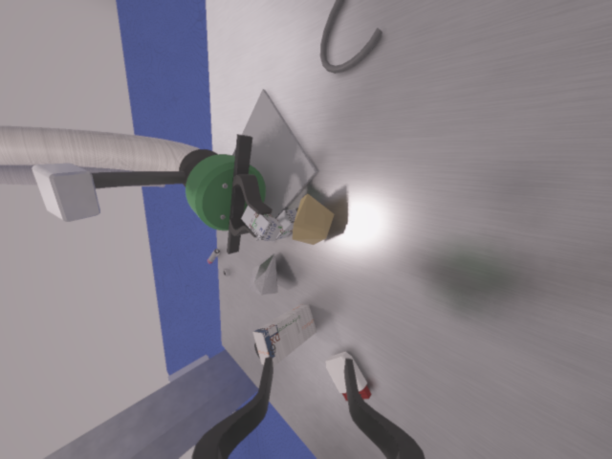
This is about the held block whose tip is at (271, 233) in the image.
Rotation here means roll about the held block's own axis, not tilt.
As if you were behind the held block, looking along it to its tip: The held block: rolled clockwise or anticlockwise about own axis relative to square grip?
Anticlockwise
